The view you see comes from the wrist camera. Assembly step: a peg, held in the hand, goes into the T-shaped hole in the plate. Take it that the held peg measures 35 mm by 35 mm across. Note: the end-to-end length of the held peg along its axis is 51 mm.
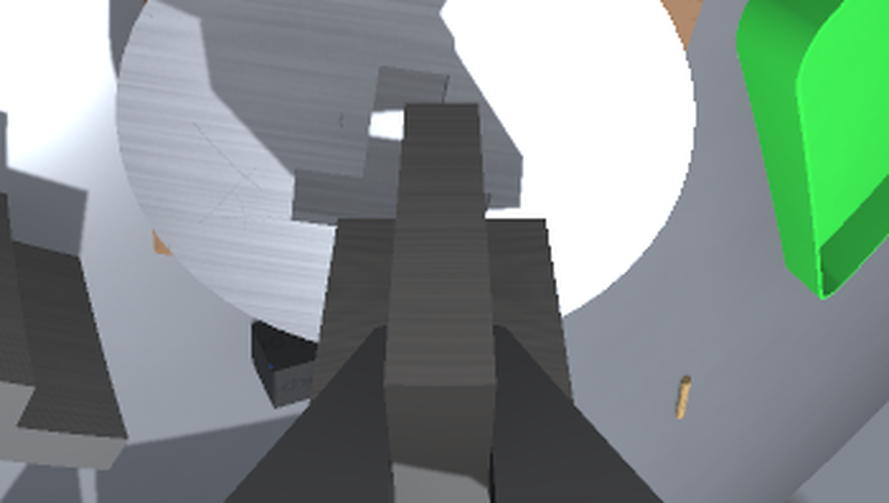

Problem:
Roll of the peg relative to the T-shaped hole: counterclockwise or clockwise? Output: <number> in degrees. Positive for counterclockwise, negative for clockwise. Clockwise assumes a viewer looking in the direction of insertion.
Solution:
10

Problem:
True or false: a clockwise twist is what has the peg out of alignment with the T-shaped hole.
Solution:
False

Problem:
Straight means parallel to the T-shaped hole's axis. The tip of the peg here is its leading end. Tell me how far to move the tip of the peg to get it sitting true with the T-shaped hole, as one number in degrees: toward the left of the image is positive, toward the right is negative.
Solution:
2°

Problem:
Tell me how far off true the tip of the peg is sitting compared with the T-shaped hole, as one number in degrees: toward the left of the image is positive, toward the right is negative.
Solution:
-2°

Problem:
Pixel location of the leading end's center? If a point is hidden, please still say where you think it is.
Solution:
(441, 193)

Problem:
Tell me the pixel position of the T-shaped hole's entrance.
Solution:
(398, 157)

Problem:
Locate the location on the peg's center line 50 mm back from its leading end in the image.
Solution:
(441, 462)

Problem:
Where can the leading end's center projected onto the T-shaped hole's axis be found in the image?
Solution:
(397, 194)
